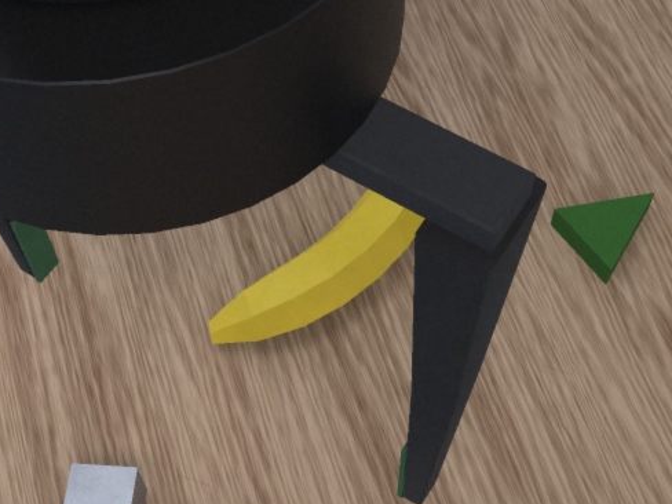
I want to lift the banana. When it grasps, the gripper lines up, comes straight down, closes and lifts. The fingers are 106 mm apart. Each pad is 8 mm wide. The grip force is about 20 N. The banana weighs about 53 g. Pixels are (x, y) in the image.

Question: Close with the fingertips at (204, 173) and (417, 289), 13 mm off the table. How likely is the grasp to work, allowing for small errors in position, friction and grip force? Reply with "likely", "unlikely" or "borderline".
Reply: borderline
